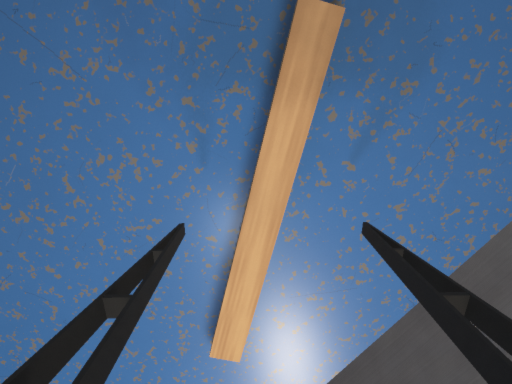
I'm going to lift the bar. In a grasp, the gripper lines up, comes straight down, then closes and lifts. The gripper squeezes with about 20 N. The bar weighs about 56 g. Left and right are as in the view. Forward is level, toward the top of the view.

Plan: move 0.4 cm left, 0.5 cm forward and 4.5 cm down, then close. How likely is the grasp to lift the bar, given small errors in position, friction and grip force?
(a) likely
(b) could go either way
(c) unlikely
a

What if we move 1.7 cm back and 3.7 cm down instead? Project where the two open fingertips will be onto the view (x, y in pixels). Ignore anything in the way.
[200, 228] and [338, 227]

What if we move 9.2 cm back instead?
[196, 356] and [344, 354]
